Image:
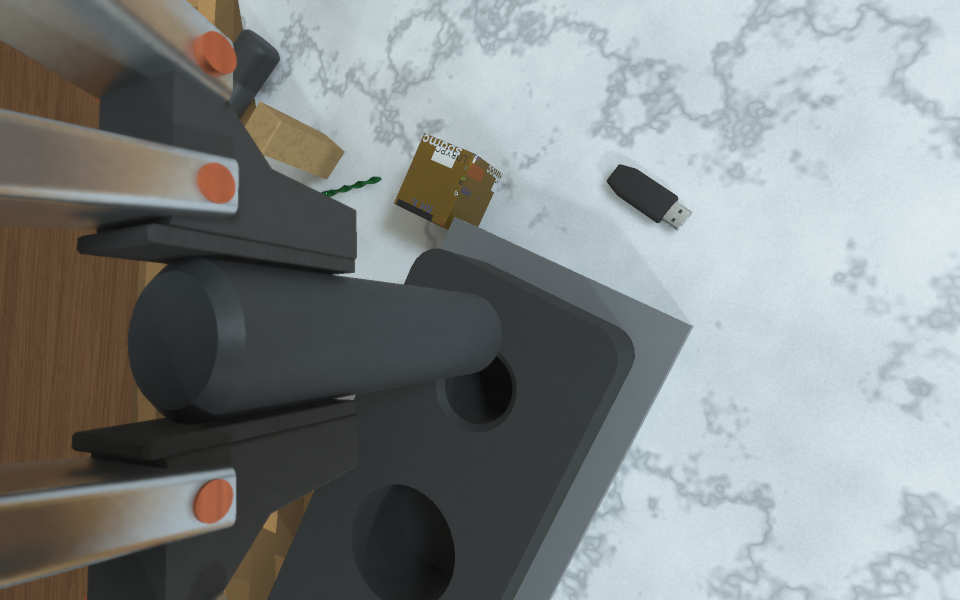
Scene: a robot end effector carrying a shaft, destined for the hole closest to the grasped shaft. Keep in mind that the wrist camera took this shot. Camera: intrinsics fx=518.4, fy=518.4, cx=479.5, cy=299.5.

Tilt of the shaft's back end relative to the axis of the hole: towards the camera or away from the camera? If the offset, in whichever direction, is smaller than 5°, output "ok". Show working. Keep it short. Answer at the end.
If it were straight, the shaft would be seen about 25° from end-on
It's seen about 27° from end-on
Its back end leans 27 - 25 = 2° away from the camera, so its tip points towards the camera
Final answer: ok
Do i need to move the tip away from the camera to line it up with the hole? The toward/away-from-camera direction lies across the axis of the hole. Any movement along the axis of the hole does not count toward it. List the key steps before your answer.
Tip at (468, 333), hole at (474, 387)
Gap along the axis ≈ 19.4 mm
Pushed straight in, it lands at (496, 332)
Its miss has a component of 29.1 px towards the camera
Scale that way ≈ 3.14 px/mm
Offset = 29.1 / 3.14 = 9.3 mm
Final answer: yes
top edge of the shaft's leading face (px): (463, 301)
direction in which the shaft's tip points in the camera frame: [0.43, 0.05, 0.90]
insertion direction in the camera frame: [0.40, 0.05, 0.91]
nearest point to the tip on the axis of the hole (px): (444, 395)
